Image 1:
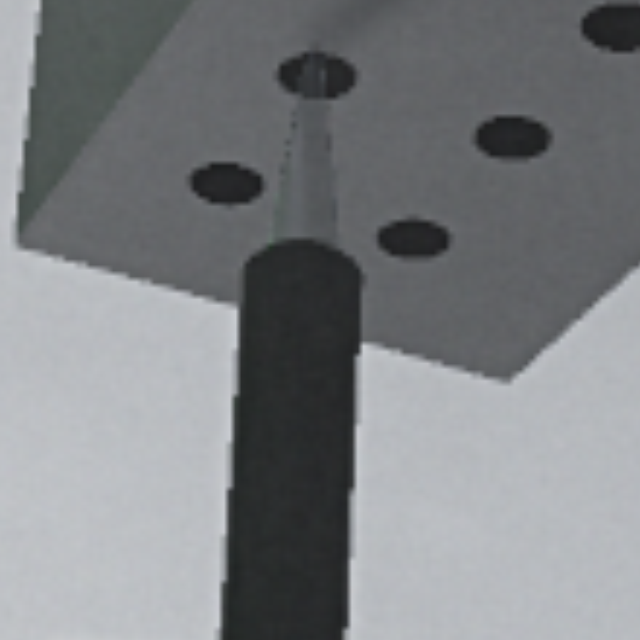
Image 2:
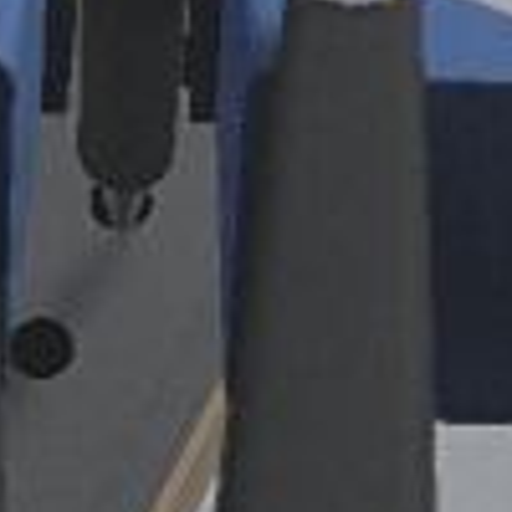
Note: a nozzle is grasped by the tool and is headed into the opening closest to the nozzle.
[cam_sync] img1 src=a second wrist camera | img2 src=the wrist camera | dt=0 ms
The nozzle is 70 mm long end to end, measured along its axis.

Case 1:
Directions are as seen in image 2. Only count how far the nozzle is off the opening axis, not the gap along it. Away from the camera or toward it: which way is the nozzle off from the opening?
toward
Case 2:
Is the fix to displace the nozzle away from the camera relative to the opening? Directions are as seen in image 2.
Yes
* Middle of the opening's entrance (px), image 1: [317, 76]
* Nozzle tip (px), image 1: [314, 48]
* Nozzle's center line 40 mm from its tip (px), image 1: [286, 567]
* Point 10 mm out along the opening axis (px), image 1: [310, 195]
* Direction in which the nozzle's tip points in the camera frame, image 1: [0.04, -0.94, 0.34]
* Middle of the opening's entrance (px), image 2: [120, 201]
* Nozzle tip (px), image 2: [122, 238]
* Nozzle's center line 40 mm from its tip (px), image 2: [132, 25]
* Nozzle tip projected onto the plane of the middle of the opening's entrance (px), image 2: [121, 238]
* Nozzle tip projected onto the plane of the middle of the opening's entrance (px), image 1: [315, 46]
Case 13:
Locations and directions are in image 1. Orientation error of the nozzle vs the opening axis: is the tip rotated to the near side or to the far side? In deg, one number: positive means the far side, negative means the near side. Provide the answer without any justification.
0
